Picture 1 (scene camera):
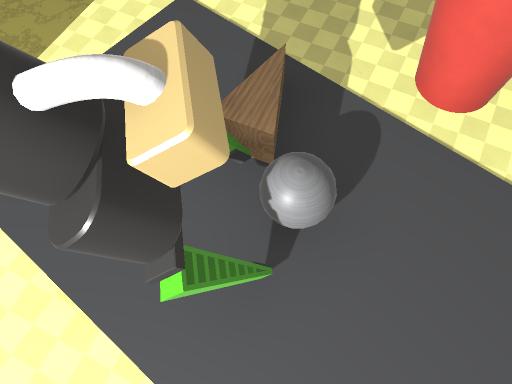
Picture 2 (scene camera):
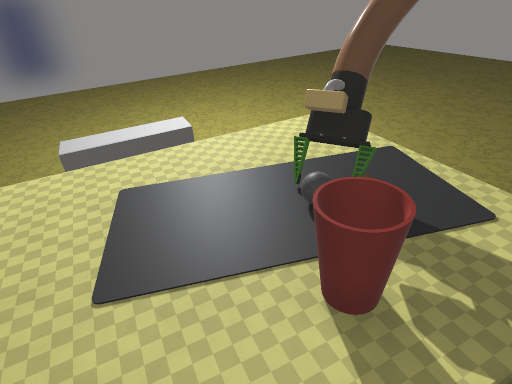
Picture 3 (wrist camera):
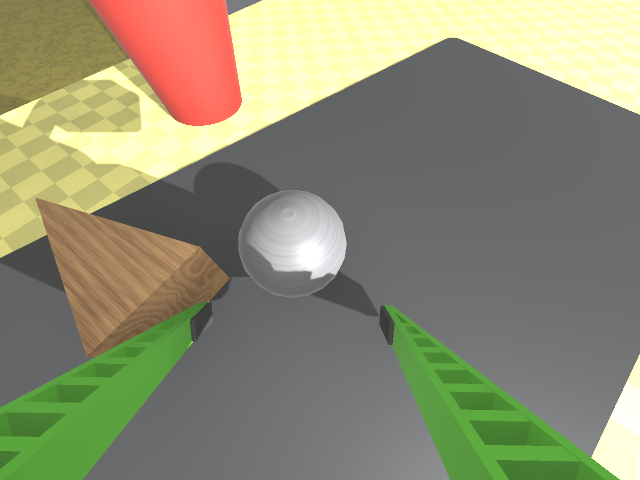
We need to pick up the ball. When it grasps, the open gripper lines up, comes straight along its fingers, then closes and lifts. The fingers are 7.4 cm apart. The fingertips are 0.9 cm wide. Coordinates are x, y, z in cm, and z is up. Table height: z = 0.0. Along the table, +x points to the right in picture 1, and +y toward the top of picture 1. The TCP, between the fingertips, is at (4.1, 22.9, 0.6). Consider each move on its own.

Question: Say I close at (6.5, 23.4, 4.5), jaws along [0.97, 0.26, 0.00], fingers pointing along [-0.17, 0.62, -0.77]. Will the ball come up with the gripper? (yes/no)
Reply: no

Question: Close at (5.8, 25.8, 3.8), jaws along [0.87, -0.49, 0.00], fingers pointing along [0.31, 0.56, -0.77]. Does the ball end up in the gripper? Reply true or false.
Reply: false

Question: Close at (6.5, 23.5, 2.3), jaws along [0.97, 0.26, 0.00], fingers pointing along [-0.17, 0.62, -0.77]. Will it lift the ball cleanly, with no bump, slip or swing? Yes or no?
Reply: Yes

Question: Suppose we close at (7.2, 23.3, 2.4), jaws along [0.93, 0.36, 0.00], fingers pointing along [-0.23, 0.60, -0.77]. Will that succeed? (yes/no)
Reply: yes

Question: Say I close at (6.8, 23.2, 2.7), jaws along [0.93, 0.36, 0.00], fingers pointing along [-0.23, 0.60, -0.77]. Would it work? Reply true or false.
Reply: true

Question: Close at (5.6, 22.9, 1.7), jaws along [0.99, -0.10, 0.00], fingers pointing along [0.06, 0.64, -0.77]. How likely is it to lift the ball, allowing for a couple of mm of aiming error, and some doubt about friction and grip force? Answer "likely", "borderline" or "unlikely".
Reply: likely

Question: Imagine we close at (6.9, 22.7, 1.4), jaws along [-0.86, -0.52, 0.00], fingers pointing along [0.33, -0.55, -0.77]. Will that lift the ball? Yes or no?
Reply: Yes

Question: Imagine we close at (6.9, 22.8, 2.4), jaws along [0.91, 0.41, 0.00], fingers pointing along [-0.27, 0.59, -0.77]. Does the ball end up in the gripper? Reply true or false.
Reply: true
